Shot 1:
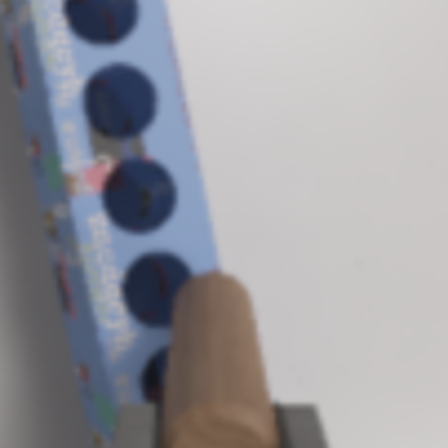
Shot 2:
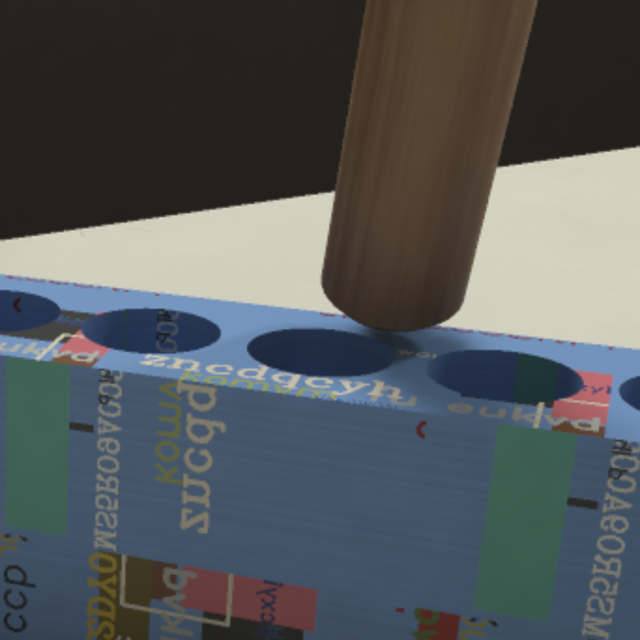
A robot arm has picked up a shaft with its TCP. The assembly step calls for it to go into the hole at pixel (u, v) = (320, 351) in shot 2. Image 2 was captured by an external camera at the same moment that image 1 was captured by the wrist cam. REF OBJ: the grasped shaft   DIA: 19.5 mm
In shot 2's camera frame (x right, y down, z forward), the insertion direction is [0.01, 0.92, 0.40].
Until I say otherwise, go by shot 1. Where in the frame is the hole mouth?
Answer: (158, 289)
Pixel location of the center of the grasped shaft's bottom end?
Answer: (213, 307)
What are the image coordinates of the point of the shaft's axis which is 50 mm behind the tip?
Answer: (216, 365)
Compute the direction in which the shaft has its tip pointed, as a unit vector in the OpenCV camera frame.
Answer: [0.00, -0.24, 0.97]
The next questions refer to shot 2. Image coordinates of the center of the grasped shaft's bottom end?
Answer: (390, 297)
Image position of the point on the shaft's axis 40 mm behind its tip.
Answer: (442, 39)
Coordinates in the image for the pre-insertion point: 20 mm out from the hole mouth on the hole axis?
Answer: (333, 208)
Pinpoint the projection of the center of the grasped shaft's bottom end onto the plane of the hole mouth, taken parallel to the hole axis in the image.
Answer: (386, 332)
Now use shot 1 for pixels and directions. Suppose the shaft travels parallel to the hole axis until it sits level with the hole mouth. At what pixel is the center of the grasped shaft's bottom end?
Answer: (207, 306)
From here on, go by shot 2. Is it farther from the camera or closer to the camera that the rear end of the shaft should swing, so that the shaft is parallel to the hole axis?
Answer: farther
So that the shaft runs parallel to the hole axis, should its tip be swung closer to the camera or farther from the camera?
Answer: closer
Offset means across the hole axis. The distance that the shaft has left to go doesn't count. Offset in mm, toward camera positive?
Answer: -10.4 mm
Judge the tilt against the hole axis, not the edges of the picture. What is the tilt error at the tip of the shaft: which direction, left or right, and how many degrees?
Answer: Left, 4°
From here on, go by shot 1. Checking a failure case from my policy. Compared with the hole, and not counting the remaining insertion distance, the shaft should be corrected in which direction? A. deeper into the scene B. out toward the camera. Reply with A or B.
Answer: B
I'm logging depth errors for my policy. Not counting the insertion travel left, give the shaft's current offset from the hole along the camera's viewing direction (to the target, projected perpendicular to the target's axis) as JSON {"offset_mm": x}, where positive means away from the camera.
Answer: {"offset_mm": 13.3}
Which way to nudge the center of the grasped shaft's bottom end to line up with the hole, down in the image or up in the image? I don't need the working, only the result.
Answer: up
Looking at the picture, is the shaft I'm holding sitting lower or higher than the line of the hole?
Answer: lower
